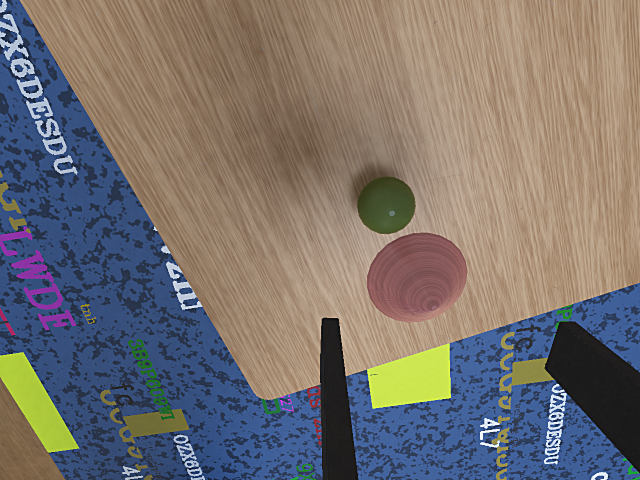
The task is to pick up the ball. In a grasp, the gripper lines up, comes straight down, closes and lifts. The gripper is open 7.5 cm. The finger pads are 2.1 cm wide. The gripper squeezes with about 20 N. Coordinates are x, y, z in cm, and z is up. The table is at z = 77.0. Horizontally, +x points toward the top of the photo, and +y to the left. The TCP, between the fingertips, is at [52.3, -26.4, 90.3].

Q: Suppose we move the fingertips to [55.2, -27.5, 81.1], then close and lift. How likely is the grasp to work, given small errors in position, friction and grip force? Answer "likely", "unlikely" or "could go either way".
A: unlikely
